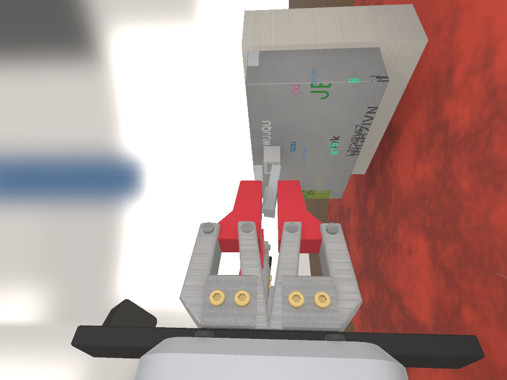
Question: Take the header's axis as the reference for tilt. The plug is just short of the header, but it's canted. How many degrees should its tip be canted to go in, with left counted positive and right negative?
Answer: +9°
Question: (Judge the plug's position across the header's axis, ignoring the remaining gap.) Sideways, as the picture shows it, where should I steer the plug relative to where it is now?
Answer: Further left
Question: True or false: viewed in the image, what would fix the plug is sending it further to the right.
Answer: False
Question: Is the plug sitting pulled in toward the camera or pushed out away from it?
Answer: Pulled in toward the camera, 4 mm.
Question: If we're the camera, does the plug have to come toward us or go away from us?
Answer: away from us
